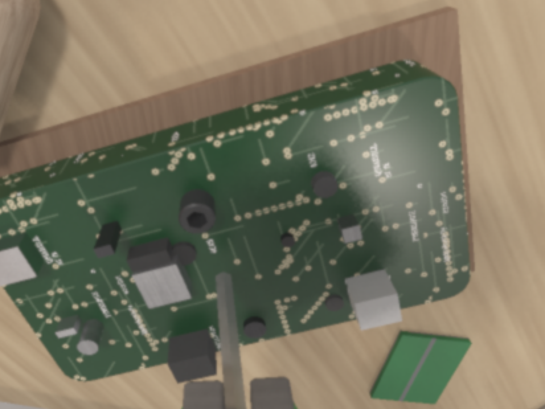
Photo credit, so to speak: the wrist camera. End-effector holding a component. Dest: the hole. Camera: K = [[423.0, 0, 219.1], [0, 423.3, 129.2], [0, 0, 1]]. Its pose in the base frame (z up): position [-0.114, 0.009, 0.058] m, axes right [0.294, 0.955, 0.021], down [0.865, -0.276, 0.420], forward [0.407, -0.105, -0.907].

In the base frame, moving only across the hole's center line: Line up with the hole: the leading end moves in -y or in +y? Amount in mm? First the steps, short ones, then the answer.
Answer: Move right ≈ -5.8 mm, along [0.30, 0.95, 0.00]
Move away from the camera ≈ -15.9 mm, along [0.95, -0.30, 0.00]
y: -5.8 × 0.95 + -15.9 × -0.3 = -0.7 mm
=> -y, 0.7 mm
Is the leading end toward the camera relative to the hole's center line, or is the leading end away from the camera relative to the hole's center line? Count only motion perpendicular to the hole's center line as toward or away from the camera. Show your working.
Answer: Leading end at [223, 277], hole at [196, 220]
Gap along the axis ≈ 0.2 mm
Pushed straight in, it lands at [223, 277]
Its miss has a component of 57.1 px away from the camera
Scale that way ≈ 3.59 px/mm
Offset = 57.1 / 3.59 = 15.9 mm
=> Away
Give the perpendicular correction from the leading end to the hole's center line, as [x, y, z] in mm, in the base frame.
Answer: [-16.9, -0.7, 0.0]
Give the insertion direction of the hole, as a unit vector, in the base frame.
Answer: [0.00, 0.00, -1.00]
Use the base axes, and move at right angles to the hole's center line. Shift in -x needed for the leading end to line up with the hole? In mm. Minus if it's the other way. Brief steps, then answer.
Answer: Move right ≈ -5.8 mm, along [0.30, 0.95, 0.00]
Move away from the camera ≈ -15.9 mm, along [0.95, -0.30, 0.00]
x: -5.8 × 0.3 + -15.9 × 0.95 = -16.8 mm
=> 16.8
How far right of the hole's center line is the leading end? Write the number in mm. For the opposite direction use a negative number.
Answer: 5.8
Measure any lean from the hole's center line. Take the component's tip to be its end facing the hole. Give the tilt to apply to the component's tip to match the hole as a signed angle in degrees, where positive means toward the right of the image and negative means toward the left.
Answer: +2°
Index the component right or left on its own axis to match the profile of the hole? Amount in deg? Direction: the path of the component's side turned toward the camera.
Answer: Left, 14 deg
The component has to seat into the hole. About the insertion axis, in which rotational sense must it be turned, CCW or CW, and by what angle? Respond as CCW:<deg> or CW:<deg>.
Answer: CCW:14
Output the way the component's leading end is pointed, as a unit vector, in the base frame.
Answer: [-0.01, -0.04, -1.00]
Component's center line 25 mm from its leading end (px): [233, 384]
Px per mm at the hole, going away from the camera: 3.9
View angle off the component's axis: 44 deg
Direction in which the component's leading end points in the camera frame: [-0.06, -0.42, 0.90]
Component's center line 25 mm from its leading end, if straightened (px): [227, 384]
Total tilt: 2 deg
